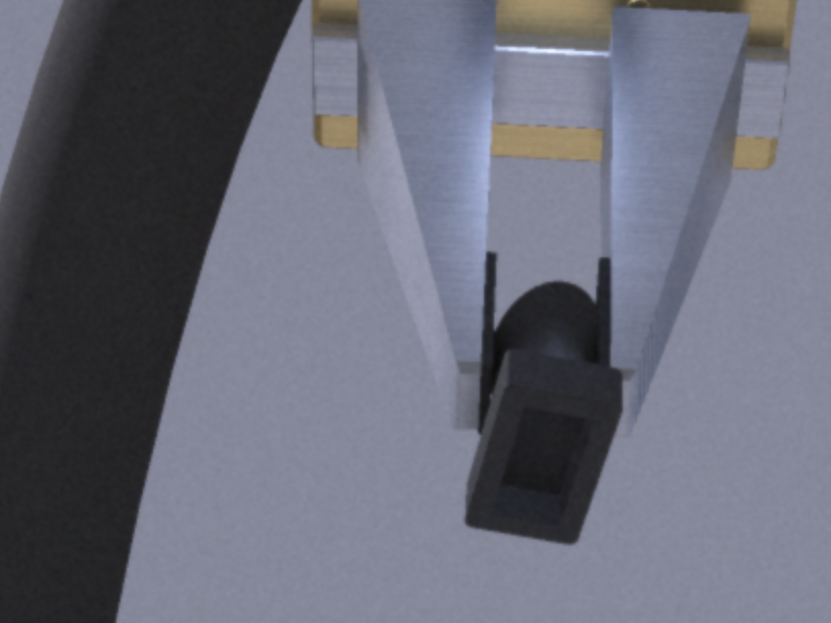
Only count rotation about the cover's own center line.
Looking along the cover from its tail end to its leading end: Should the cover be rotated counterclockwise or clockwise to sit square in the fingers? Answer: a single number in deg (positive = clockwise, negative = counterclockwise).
10.6
